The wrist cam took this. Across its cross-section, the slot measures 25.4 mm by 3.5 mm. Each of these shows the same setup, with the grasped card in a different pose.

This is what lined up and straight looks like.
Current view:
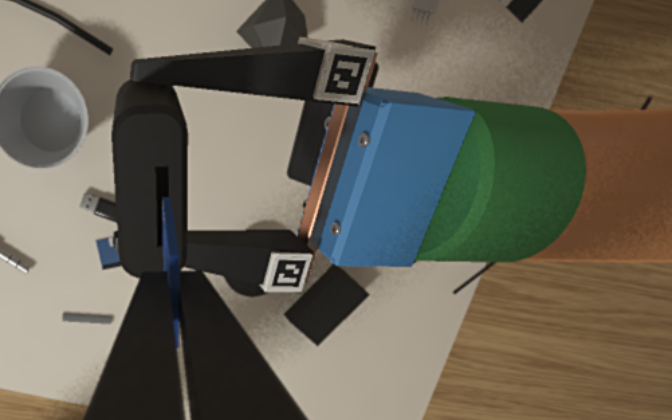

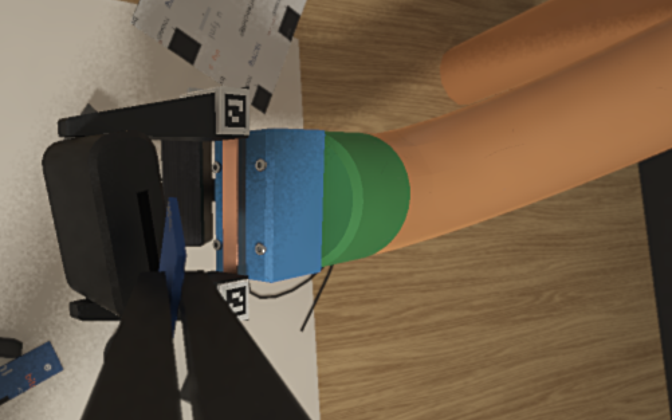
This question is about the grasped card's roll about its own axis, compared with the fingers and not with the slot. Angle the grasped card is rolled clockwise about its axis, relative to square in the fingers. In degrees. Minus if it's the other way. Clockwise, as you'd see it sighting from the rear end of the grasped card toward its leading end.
8

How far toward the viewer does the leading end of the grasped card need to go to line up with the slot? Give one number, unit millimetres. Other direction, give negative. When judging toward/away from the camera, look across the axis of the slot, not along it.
-2.0

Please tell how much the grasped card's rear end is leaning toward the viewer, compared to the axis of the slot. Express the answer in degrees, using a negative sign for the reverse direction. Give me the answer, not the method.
21
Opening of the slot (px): [150, 235]

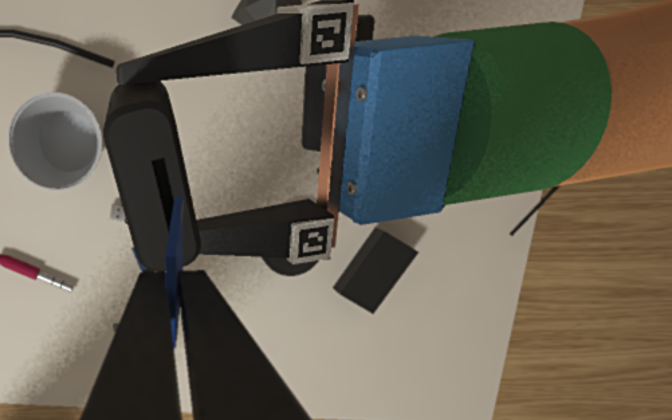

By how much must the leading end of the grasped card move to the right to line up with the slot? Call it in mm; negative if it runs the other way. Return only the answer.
-1.7

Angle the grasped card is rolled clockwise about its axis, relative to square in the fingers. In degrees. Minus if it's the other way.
0

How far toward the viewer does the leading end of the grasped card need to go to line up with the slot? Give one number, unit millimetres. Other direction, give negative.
1.2

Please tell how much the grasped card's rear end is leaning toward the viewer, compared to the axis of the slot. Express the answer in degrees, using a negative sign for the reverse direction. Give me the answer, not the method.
0
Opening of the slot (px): [167, 199]

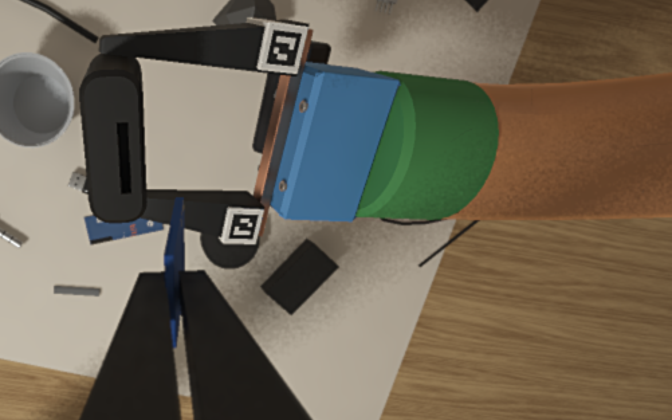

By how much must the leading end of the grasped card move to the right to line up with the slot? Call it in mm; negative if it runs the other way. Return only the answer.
-15.6

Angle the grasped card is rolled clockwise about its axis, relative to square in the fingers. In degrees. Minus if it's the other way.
-1

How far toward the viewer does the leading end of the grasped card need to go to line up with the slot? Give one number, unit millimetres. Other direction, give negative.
4.1
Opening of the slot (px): [124, 159]

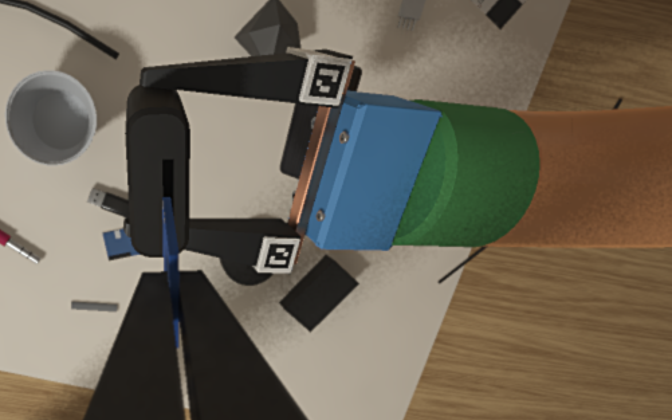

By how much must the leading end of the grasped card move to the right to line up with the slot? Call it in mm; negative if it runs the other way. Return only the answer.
2.4

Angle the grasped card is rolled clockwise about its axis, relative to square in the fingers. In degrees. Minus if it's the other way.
0

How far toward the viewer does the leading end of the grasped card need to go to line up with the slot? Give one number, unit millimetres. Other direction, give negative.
-7.1

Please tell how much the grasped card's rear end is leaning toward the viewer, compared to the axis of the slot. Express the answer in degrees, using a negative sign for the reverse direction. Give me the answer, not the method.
0
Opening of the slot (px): [168, 195]

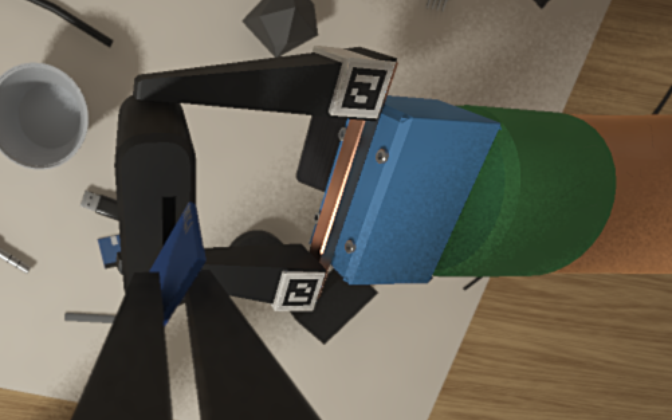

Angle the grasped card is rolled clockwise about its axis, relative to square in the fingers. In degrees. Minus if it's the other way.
28

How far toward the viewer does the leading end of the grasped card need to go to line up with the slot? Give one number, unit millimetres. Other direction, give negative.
-3.7

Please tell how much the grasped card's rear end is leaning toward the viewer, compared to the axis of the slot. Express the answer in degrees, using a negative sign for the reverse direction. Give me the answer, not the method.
4
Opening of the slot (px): [170, 239]

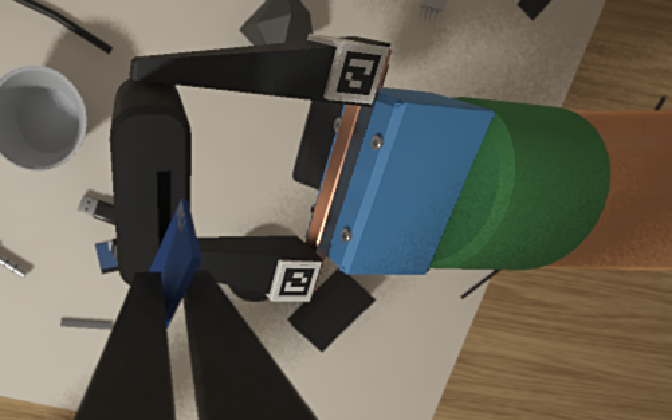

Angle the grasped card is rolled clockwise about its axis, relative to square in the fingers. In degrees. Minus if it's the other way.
23

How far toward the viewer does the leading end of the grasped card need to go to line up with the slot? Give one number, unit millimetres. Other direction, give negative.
2.2

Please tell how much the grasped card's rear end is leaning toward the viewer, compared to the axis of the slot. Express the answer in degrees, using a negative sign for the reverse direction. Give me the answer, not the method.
0
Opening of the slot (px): [165, 215]

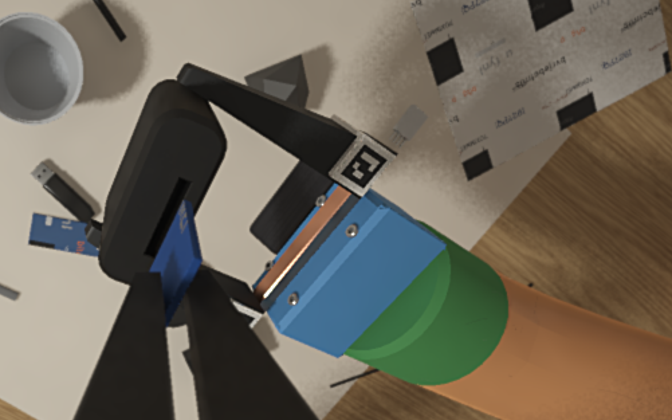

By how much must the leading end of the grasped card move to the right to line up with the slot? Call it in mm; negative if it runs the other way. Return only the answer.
0.2

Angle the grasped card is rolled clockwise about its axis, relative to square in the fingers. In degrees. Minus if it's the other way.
24

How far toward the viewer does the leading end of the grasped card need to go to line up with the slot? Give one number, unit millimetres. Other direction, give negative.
0.4

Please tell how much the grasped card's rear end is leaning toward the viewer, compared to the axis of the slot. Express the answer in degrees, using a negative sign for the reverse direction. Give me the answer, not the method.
0
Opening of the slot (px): [167, 219]
